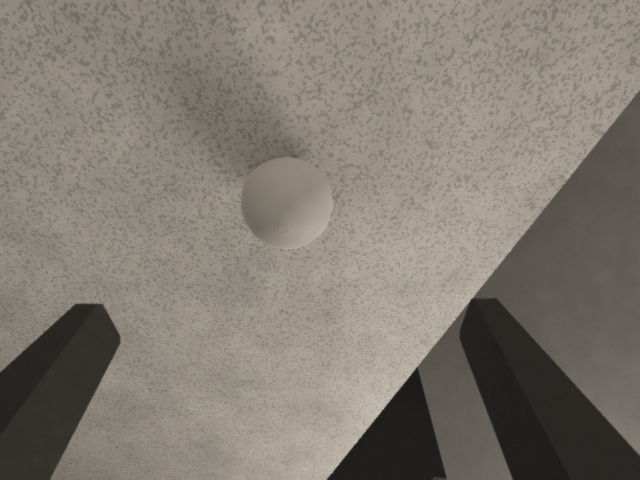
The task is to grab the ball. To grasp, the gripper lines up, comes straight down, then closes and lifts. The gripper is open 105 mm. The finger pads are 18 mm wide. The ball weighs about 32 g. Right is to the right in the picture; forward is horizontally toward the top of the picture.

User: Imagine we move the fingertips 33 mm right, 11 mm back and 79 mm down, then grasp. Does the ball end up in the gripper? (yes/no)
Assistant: no

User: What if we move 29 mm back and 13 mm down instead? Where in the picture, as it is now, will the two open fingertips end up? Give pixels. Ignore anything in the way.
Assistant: (155, 346) and (433, 342)

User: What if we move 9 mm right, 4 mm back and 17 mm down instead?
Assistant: (164, 289) and (471, 285)
